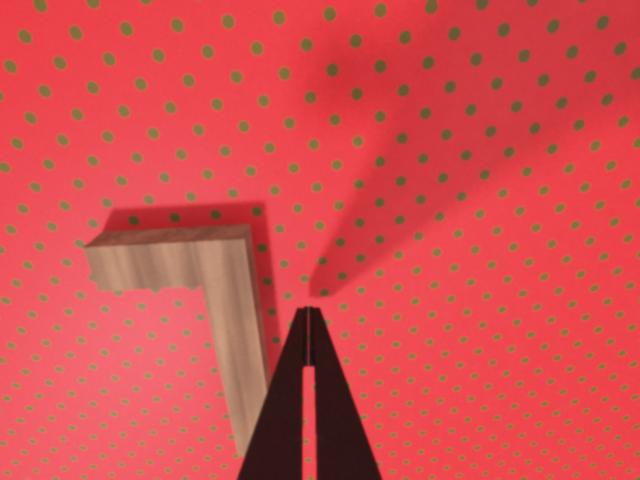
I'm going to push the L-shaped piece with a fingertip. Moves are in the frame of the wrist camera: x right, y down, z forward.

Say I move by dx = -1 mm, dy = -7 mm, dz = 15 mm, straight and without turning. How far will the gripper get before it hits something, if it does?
About 9 mm

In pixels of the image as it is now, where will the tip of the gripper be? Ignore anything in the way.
(308, 290)

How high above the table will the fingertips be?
-8 mm

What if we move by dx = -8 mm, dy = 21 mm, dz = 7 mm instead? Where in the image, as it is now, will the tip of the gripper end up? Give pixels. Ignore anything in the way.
(288, 362)
